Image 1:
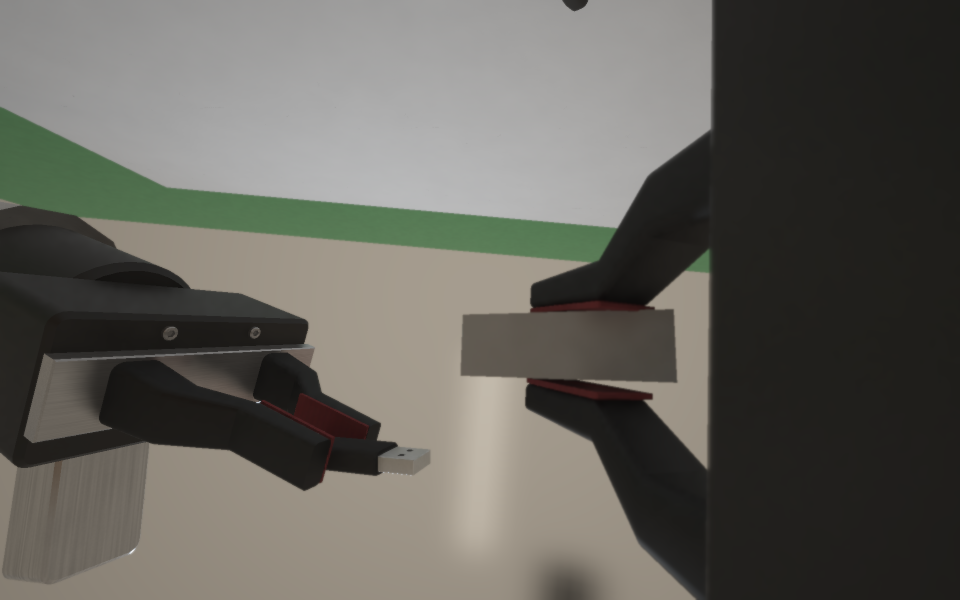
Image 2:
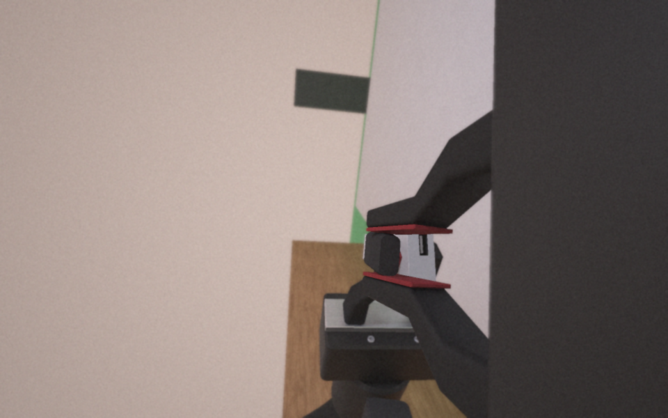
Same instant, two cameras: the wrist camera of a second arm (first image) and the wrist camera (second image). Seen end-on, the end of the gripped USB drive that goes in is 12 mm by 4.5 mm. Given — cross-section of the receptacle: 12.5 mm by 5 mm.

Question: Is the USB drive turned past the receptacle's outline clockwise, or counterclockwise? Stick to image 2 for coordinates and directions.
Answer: clockwise

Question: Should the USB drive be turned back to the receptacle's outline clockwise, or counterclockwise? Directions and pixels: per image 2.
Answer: counterclockwise

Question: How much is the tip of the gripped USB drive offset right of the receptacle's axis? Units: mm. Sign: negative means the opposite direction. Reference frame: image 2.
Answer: -35

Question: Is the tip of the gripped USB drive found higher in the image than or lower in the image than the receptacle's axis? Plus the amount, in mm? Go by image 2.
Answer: 1 mm lower

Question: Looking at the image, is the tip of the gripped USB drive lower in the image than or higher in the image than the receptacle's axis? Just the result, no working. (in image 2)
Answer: Lower

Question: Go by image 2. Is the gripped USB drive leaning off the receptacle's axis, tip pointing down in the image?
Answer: No

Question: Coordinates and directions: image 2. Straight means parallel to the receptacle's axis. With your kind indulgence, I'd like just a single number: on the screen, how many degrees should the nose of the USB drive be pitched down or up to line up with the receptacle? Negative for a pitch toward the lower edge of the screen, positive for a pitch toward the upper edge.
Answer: -4°
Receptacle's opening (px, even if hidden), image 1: (494, 346)
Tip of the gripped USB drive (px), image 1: (422, 462)
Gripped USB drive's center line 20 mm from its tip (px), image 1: (365, 456)
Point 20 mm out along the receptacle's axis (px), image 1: (434, 345)
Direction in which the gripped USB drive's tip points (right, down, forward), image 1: [0.95, -0.02, -0.31]
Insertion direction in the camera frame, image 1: [0.93, -0.04, -0.37]
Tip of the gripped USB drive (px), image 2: (368, 246)
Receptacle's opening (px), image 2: (423, 244)
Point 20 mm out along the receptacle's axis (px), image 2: (437, 244)
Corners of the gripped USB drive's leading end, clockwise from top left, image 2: (364, 234), (373, 234), (371, 259), (362, 258)
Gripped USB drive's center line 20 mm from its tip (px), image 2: (376, 250)
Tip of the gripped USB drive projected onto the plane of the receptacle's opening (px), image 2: (361, 246)
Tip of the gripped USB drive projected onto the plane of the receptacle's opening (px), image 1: (490, 469)

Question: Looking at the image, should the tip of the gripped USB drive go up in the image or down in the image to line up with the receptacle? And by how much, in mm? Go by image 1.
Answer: 35 mm up

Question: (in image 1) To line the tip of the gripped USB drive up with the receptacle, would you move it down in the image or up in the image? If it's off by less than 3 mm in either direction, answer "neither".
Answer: Up
